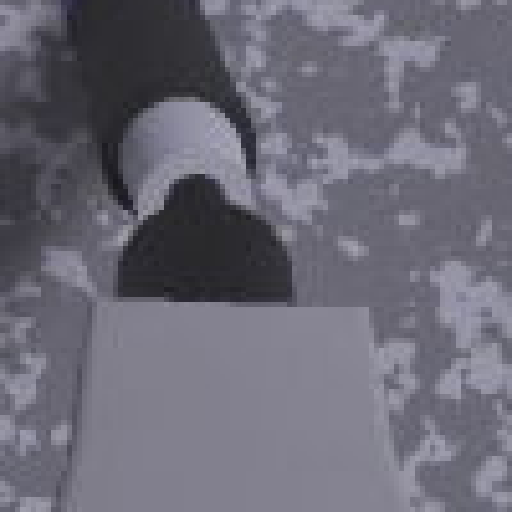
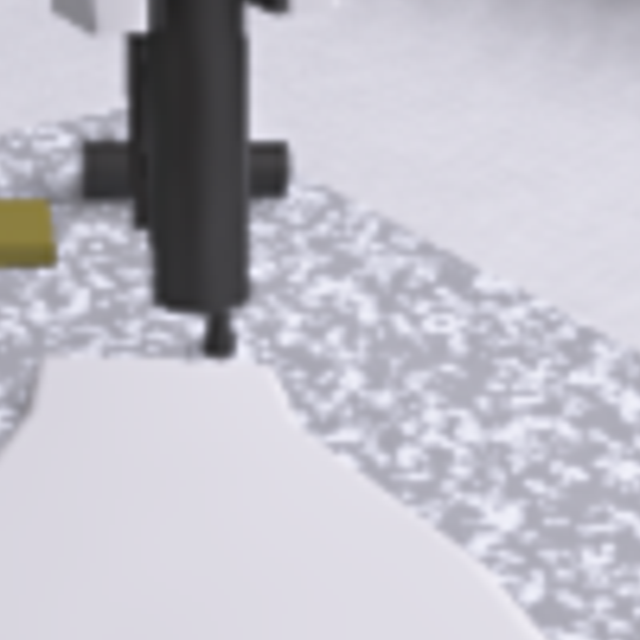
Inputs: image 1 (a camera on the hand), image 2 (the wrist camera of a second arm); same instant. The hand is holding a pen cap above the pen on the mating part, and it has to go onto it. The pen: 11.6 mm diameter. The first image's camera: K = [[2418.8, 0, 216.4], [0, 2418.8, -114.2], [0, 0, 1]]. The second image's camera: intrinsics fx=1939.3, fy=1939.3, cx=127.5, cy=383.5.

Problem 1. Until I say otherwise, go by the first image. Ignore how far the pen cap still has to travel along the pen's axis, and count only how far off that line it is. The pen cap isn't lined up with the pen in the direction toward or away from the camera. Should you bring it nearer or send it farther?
Nearer
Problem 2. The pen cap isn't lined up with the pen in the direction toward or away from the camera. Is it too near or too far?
Too far
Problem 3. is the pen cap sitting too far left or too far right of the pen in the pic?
too far left
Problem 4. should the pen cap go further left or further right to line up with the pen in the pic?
further right
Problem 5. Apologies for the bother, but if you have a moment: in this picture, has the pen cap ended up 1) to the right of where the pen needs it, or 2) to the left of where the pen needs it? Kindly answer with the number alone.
2
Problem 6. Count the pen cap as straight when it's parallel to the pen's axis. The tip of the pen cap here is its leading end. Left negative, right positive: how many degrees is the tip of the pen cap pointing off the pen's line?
7°
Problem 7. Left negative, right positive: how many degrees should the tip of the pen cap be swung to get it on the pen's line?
-7°
